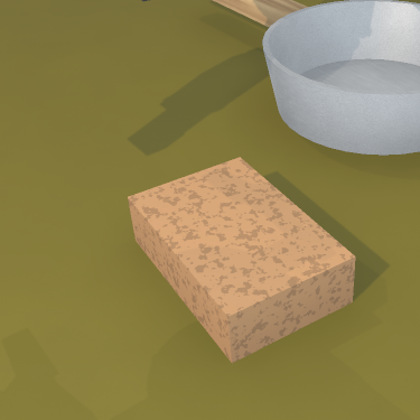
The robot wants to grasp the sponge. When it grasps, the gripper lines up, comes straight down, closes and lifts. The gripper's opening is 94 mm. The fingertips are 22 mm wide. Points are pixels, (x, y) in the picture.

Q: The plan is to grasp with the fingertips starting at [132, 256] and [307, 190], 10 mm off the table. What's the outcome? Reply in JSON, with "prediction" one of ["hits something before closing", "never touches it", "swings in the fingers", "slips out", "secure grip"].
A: {"prediction": "secure grip"}
